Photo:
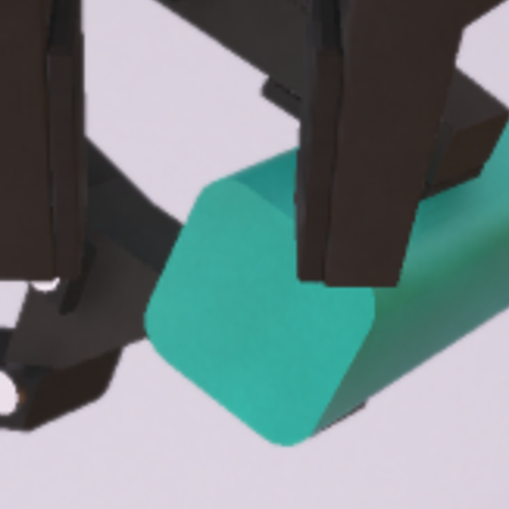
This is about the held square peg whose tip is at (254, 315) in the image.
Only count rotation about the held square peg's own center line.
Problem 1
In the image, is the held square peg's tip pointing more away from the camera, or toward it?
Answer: Toward
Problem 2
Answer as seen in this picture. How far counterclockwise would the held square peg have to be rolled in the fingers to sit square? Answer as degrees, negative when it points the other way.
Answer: 3
